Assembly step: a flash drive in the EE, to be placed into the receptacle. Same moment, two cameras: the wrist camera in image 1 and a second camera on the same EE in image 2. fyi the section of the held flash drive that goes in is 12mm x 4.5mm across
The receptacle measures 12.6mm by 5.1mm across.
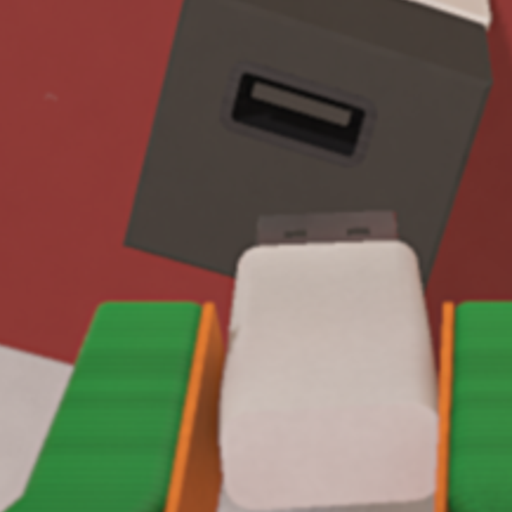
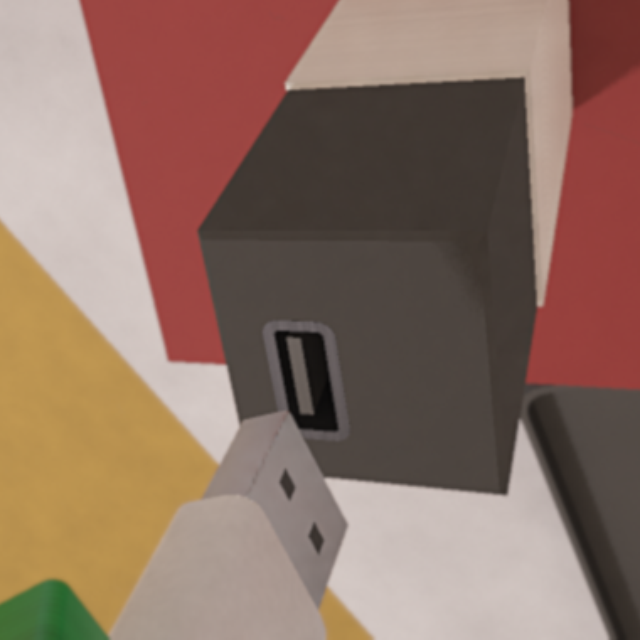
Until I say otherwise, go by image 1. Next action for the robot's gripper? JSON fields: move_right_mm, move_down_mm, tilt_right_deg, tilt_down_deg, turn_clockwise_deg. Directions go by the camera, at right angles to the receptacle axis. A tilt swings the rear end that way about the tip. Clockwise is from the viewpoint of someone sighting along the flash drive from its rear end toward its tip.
{"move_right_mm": -3.9, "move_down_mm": -6.5, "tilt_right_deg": -4, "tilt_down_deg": -1, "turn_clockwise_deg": 19}
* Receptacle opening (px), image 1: (298, 114)
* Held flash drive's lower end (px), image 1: (328, 236)
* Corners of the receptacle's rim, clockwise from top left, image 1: (242, 70), (367, 109), (353, 158), (229, 120)
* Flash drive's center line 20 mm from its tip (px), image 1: (330, 319)
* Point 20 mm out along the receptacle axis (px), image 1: (278, 167)
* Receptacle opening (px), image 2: (306, 381)
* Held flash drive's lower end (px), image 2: (296, 472)
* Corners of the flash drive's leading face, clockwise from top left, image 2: (241, 419), (288, 408), (350, 525), (303, 532)
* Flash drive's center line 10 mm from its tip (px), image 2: (261, 552)
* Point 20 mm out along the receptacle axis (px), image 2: (250, 521)
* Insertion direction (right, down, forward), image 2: [0.37, -0.51, 0.78]
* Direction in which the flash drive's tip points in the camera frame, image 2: [0.38, -0.44, 0.81]
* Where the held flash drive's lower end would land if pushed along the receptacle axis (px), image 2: (347, 337)
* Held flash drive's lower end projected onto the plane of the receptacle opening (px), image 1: (341, 178)
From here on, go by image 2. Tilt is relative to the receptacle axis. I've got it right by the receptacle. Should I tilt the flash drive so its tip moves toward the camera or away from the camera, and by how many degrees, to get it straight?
Tip toward the camera, 4°
